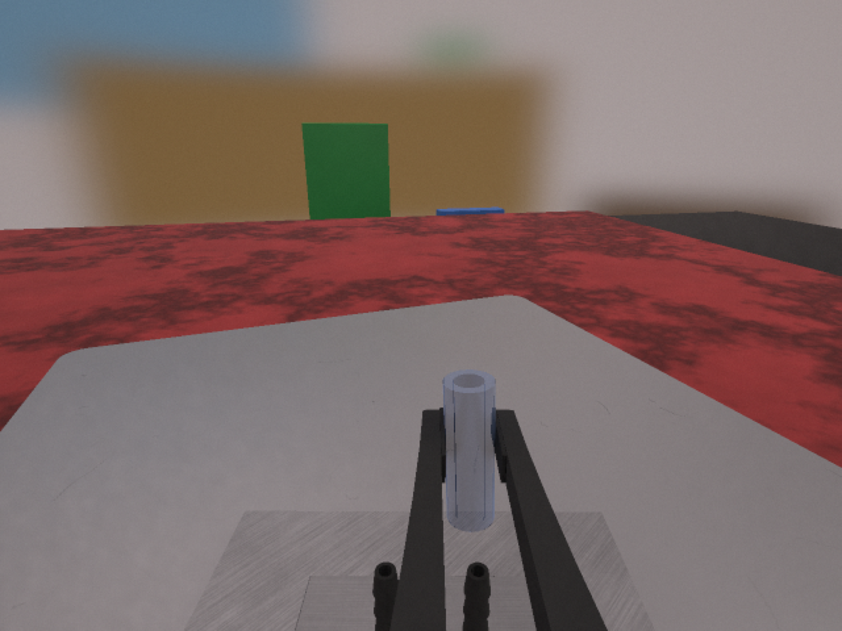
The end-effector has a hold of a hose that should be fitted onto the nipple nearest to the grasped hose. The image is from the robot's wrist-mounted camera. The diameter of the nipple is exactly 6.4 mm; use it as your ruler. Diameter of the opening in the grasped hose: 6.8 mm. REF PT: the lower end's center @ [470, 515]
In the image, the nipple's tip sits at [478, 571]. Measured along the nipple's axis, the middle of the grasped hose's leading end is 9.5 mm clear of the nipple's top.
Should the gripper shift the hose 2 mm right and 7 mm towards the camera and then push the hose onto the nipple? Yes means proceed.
No. Swing the hose's top 2.1 degrees right, pivoting on its lower end. Then make that move, and push it straight on.

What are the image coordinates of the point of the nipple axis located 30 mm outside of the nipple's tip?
[482, 462]

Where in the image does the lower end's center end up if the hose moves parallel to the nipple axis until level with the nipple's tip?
[469, 546]

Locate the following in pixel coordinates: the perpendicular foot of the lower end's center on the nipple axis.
[479, 538]

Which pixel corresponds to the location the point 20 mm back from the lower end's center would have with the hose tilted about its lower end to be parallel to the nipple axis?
[472, 444]

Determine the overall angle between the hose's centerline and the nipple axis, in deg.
2.5
